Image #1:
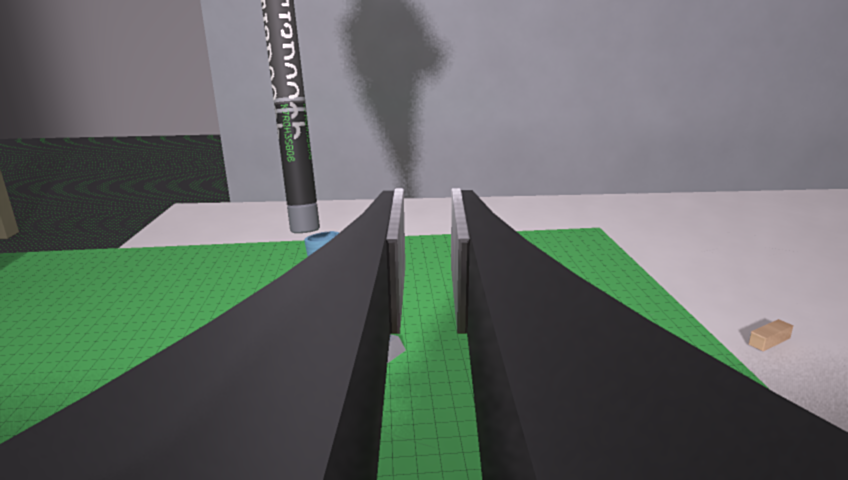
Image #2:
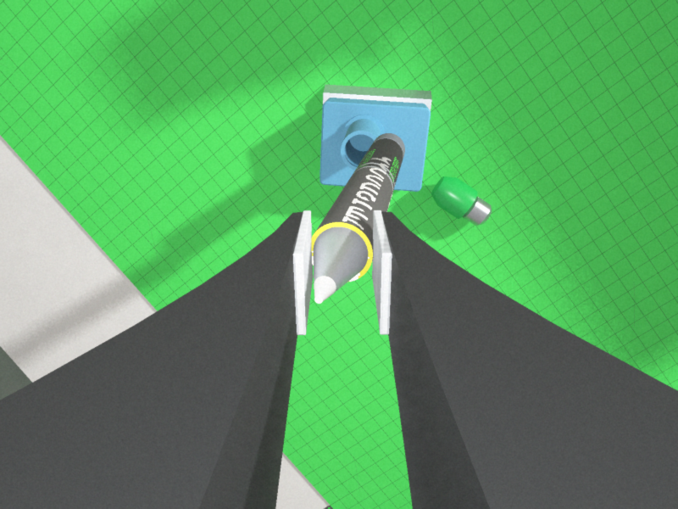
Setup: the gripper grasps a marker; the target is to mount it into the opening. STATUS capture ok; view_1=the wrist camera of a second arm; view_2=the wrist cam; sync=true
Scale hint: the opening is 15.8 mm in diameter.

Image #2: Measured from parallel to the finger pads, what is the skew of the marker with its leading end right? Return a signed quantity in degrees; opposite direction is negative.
+10
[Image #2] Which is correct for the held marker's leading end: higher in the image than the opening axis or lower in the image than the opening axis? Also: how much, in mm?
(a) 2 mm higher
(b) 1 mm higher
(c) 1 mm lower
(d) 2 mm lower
a
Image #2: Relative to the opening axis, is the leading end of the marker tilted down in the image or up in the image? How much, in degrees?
Up, 1°
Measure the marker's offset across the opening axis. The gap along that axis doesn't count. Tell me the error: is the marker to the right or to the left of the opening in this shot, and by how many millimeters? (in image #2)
To the right, 13 millimeters
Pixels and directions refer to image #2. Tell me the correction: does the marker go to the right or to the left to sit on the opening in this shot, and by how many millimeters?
To the left, 13 millimeters
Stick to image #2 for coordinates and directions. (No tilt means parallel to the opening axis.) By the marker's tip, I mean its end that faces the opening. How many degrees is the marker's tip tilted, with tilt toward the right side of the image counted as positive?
6°
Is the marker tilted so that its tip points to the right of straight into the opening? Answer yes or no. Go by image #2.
yes
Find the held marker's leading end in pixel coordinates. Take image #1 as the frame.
[305, 230]
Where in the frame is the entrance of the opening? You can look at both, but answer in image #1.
[322, 236]
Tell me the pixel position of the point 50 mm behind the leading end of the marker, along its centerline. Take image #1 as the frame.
[293, 132]
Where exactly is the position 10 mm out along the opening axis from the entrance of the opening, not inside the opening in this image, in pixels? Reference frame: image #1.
[318, 218]
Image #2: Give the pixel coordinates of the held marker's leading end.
[388, 149]
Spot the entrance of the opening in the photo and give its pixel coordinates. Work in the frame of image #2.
[360, 151]
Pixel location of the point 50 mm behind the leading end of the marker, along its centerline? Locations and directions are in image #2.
[375, 177]
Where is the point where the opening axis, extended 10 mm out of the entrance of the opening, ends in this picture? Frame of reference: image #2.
[360, 155]
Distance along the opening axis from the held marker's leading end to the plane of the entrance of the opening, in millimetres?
7 mm
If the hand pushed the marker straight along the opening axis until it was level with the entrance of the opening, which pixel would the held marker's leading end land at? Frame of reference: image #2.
[388, 146]
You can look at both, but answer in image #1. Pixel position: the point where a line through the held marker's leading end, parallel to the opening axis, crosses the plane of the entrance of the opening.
[308, 244]
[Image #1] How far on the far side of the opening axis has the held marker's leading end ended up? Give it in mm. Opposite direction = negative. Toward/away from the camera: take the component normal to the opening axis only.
-10
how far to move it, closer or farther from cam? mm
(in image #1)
farther, 10 mm
